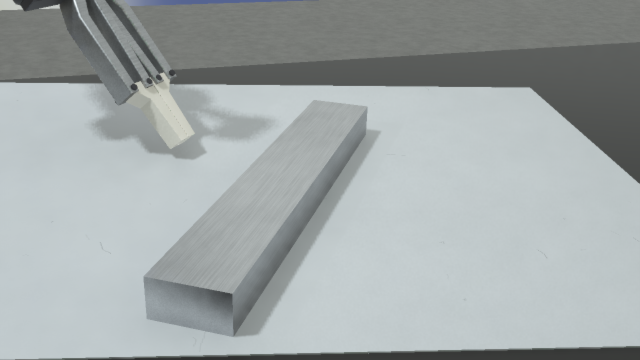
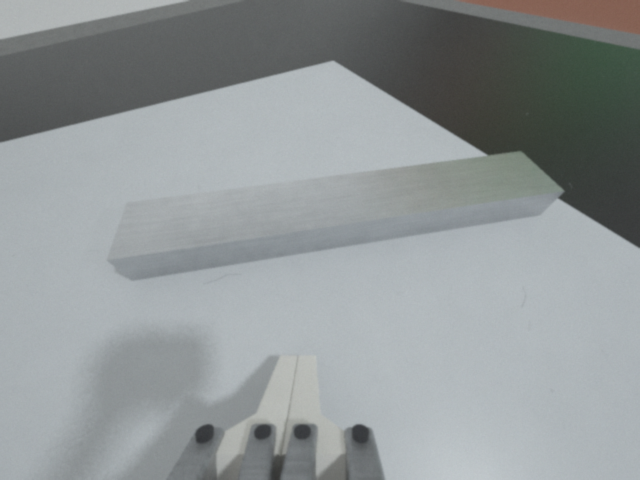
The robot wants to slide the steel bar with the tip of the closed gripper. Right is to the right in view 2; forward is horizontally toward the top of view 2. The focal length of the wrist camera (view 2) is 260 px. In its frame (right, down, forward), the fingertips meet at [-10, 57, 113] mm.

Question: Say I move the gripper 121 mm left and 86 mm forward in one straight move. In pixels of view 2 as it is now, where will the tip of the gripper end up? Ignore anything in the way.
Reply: [113, 220]

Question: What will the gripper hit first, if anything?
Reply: The steel bar

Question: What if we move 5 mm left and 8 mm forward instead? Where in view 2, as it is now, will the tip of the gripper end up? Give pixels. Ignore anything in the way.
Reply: [288, 351]

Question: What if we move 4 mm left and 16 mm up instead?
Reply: [284, 362]

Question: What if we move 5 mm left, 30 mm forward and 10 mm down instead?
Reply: [293, 312]
